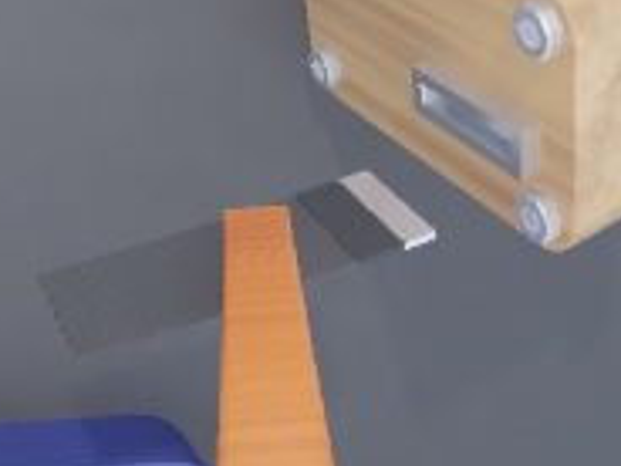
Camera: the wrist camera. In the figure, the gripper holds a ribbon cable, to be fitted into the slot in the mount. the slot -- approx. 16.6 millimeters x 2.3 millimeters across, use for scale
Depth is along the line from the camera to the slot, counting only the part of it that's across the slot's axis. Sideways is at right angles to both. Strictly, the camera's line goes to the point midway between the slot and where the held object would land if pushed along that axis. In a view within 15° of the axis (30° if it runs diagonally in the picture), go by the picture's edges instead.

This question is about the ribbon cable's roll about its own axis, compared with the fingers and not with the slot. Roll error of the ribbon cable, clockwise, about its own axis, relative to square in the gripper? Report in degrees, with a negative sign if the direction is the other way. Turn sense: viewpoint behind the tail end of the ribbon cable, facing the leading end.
0
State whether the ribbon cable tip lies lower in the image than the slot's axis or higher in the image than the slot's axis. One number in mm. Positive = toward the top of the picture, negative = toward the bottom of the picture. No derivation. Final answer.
-5.3
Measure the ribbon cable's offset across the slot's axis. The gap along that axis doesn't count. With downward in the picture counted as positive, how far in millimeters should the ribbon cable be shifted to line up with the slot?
-5.3 mm
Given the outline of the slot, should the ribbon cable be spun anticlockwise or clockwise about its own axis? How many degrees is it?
0°
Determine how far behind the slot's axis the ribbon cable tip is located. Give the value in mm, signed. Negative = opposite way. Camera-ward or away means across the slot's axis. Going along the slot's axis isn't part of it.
4.2
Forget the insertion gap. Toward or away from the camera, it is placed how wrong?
Too far away from the camera
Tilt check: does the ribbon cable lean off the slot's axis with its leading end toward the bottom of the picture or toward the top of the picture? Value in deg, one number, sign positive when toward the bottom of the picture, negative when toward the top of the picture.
5
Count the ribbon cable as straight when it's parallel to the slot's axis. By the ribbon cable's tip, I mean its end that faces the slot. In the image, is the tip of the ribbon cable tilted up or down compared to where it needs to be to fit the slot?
down
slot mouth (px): x=464, y=121
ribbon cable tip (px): x=399, y=202
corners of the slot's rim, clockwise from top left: x=422, y=86, x=509, y=143, x=509, y=160, x=423, y=102
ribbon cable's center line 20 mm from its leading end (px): x=243, y=256
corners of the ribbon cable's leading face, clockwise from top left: x=366, y=169, x=435, y=231, x=435, y=237, x=367, y=175
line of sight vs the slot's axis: 60°
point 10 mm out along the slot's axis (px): x=394, y=154
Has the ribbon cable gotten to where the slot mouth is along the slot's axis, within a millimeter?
no
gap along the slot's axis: 9.8 mm
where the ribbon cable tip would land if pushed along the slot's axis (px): x=467, y=170
